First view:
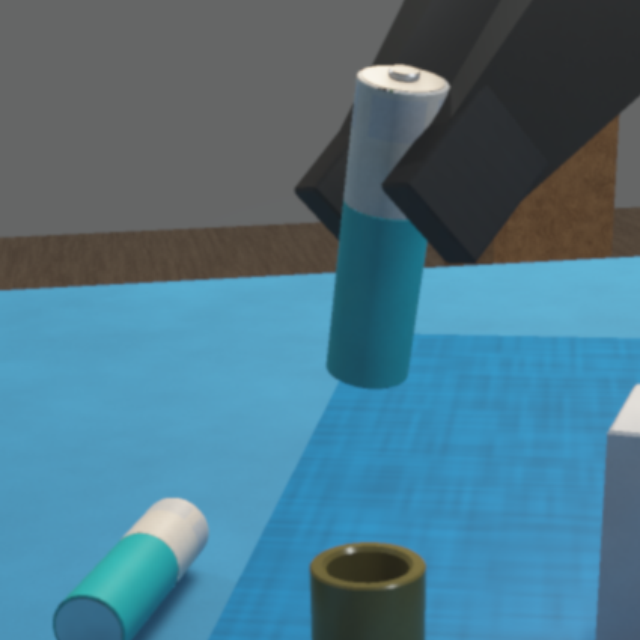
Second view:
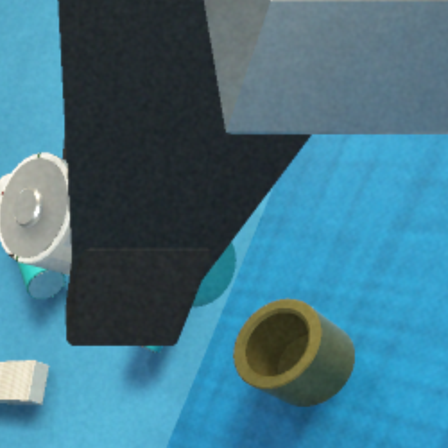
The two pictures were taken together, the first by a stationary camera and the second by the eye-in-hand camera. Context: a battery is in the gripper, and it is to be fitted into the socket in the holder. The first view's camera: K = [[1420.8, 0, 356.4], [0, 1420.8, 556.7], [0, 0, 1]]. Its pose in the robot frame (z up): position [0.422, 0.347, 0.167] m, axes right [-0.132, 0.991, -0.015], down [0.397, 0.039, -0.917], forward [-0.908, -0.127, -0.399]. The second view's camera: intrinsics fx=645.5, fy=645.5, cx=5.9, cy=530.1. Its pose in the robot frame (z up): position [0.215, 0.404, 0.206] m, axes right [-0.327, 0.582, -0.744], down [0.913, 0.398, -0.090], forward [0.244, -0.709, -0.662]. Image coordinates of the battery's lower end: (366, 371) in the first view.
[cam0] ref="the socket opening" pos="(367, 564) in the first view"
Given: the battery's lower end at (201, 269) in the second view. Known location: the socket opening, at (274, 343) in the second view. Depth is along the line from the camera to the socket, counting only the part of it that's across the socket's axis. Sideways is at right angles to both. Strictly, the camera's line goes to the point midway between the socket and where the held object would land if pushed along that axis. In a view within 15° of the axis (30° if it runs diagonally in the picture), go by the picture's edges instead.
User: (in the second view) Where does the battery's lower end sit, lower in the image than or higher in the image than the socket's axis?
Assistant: Higher
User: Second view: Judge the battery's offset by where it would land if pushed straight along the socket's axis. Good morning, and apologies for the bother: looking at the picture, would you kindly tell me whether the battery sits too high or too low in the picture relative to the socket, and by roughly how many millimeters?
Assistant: Too high, by 4.7 mm
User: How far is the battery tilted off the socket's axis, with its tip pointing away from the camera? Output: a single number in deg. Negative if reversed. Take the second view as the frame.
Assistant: 10.8
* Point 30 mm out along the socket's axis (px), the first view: (365, 403)
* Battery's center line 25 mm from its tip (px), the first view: (384, 233)
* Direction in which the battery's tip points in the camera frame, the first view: [-0.11, 0.82, 0.55]
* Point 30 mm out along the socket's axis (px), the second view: (204, 301)
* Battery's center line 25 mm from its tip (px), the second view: (130, 243)
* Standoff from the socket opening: 34.1 mm
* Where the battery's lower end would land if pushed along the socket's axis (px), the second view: (282, 321)
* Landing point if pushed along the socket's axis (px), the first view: (369, 552)
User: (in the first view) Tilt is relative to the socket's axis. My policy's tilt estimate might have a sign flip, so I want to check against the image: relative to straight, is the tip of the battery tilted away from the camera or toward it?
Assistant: The tip is tilted away from the camera.
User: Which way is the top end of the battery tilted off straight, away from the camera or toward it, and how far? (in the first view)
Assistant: Toward the camera, 10.4 degrees
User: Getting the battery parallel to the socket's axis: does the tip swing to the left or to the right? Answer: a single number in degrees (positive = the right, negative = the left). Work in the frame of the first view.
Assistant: 7.1
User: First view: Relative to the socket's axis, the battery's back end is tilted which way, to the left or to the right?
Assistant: Right
